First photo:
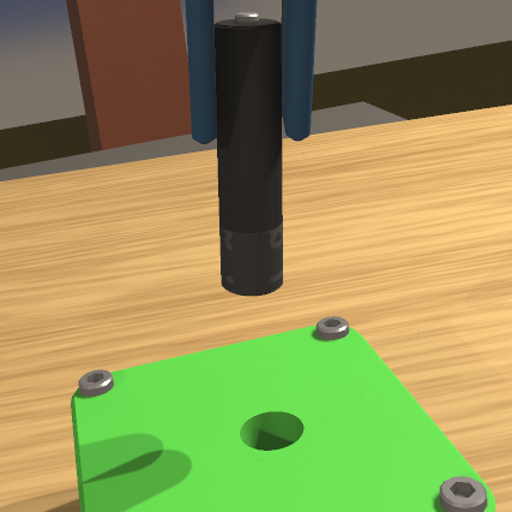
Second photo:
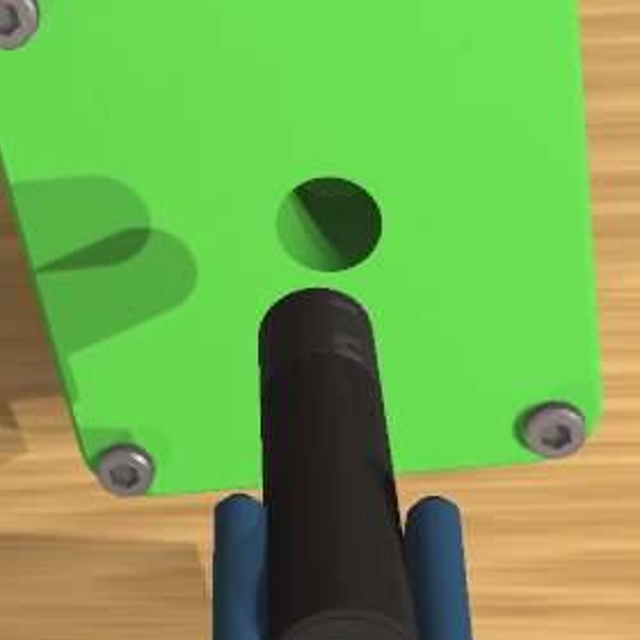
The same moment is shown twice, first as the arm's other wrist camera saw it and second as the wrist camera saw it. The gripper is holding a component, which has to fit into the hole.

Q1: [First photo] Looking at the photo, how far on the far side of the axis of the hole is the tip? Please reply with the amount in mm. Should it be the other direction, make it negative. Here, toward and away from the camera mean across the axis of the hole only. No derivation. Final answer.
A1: 2.6
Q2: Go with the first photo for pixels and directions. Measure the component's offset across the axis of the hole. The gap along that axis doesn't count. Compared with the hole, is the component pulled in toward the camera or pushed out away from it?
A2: Pushed out
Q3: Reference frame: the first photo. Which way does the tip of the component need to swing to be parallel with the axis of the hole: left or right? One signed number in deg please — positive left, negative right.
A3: -5
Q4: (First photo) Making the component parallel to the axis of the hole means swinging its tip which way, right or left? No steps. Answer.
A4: right
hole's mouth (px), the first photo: (271, 430)
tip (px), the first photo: (252, 283)
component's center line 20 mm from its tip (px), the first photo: (250, 170)
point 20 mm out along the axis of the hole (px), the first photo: (259, 327)
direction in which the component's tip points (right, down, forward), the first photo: [0.02, 0.96, 0.28]
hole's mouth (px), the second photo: (328, 225)
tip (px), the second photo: (315, 335)
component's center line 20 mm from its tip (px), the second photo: (326, 464)
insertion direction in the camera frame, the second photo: [0.11, -0.56, 0.82]
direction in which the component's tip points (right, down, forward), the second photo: [0.01, -0.57, 0.82]
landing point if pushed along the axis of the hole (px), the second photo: (327, 203)
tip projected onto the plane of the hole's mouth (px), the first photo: (269, 421)
